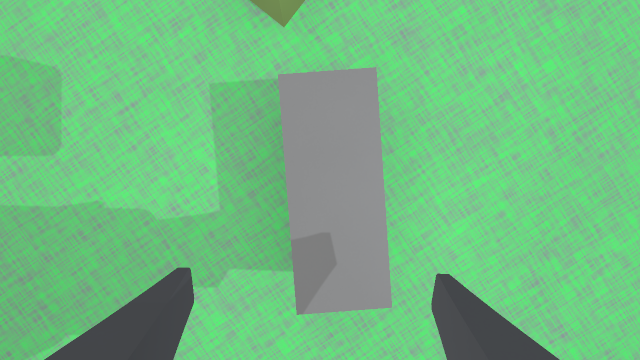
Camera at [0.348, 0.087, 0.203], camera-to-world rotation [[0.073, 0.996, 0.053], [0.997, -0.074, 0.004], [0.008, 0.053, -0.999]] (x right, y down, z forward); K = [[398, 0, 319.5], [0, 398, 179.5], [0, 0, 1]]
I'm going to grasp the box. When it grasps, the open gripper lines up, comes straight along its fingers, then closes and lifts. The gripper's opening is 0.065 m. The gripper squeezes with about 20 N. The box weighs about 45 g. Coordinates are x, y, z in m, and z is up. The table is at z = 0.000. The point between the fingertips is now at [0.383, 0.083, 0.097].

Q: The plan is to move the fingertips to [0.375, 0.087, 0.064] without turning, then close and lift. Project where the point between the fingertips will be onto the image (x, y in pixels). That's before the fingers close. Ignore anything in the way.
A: [322, 235]

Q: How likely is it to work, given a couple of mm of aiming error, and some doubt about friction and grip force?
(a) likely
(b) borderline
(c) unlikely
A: c
